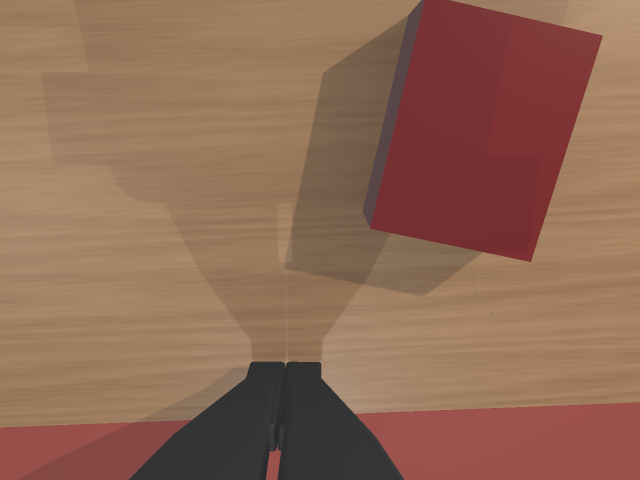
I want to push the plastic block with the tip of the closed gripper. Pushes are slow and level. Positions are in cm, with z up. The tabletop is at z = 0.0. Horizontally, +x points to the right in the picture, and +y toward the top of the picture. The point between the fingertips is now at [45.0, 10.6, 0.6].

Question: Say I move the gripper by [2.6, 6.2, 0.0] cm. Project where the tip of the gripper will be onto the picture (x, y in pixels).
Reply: [381, 159]

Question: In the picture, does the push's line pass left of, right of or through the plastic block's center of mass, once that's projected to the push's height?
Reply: Left of it

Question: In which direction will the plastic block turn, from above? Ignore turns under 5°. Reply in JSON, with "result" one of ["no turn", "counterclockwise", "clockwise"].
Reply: {"result": "clockwise"}
